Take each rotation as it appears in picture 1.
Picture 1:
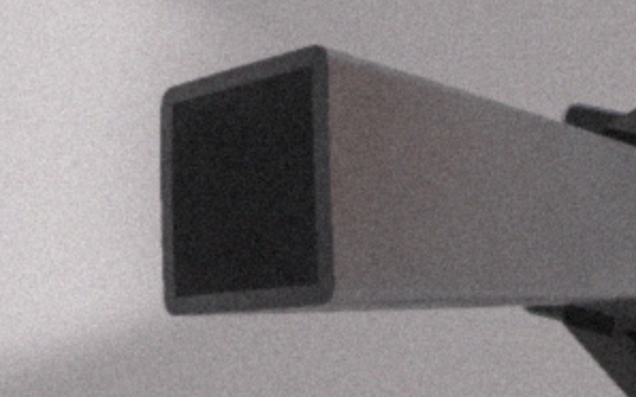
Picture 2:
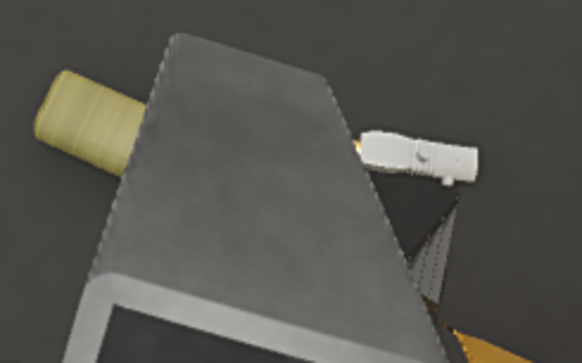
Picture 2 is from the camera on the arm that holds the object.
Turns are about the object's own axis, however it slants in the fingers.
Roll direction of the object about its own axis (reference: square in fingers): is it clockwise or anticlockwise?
Anticlockwise
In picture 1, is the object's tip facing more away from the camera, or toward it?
Toward
